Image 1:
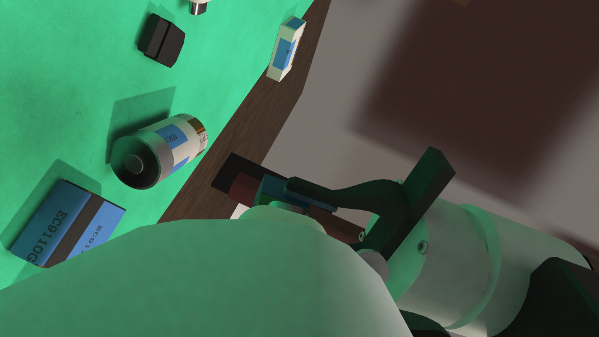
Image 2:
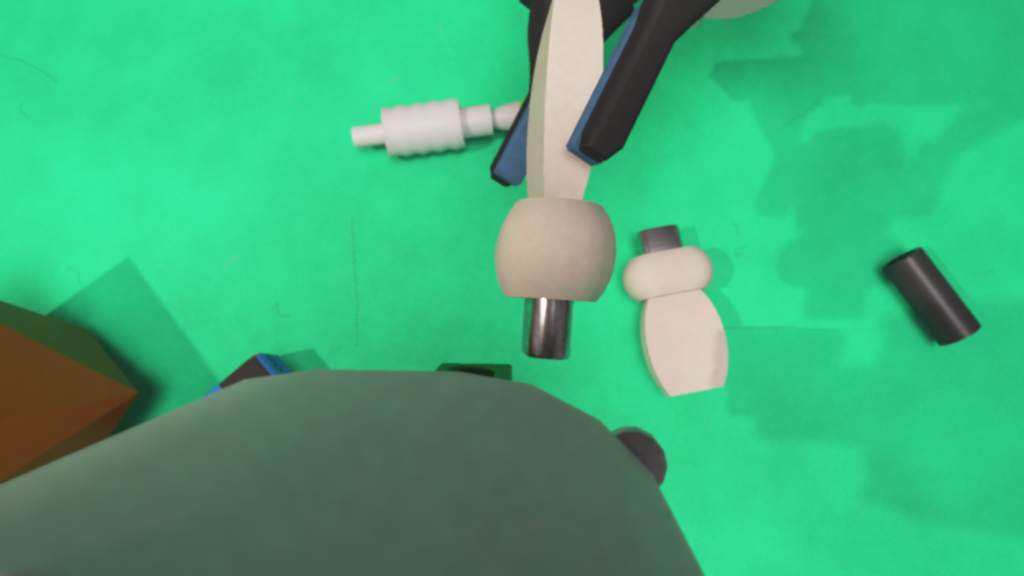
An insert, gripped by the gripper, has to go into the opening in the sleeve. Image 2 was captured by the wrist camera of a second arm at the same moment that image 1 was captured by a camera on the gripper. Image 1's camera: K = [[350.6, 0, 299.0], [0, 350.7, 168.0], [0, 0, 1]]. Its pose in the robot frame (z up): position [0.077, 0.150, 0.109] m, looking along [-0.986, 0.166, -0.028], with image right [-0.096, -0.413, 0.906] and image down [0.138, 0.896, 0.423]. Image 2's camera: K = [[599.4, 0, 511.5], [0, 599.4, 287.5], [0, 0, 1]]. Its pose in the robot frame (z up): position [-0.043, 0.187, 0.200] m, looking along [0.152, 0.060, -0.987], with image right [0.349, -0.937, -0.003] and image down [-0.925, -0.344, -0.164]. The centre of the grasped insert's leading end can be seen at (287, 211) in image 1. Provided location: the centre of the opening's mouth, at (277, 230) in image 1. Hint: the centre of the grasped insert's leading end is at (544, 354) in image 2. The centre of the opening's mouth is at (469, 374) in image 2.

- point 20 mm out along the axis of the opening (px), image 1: (272, 272)
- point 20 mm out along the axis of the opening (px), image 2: (470, 244)
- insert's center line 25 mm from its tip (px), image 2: (554, 193)
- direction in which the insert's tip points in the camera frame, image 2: [-0.06, 1.00, -0.02]
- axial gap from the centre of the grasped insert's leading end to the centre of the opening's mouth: 3 mm
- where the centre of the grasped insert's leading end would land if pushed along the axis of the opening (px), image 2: (544, 374)
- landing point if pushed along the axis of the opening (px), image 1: (287, 206)
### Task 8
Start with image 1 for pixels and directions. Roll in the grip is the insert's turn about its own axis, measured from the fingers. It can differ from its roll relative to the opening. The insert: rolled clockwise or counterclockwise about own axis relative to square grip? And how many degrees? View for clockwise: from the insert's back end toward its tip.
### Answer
18° clockwise
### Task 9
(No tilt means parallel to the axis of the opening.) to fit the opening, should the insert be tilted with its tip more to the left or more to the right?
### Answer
left
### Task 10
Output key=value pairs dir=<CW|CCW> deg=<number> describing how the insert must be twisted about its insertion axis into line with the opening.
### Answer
dir=CW deg=7
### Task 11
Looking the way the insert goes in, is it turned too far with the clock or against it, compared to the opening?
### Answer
Against it
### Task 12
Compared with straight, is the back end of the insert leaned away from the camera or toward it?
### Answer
Toward the camera
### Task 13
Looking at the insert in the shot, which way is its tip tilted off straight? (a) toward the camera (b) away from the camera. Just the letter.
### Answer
b
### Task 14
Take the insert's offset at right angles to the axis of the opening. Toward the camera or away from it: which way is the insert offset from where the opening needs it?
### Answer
Toward
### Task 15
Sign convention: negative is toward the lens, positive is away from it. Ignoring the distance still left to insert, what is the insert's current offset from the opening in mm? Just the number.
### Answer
-11
